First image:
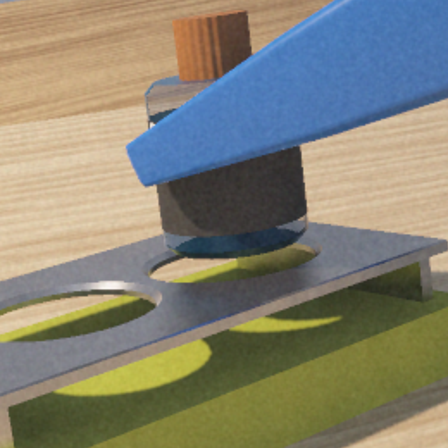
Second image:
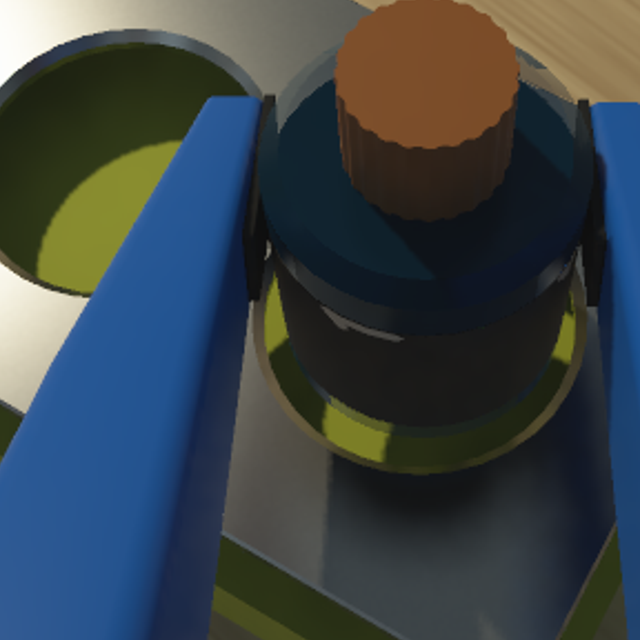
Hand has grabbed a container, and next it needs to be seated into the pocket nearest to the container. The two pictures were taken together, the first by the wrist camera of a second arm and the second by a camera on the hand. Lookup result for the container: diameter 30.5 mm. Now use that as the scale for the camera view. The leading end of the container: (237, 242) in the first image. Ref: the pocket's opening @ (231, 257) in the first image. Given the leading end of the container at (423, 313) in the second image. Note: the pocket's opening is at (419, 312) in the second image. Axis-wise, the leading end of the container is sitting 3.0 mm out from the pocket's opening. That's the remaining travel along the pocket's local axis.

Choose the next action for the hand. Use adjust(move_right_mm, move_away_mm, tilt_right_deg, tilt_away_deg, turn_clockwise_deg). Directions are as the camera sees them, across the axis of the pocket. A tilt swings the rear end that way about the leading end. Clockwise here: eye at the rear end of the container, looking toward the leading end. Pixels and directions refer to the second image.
adjust(-0.4, 1.6, 0, 0, 0)
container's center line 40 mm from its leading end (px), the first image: (213, 52)
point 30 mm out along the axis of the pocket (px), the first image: (213, 116)
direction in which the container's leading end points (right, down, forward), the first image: [0.14, 0.97, 0.22]
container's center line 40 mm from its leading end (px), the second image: (426, 119)
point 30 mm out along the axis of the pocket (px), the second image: (421, 178)
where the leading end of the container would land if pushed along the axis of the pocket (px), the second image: (423, 325)
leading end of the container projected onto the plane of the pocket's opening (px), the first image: (238, 256)
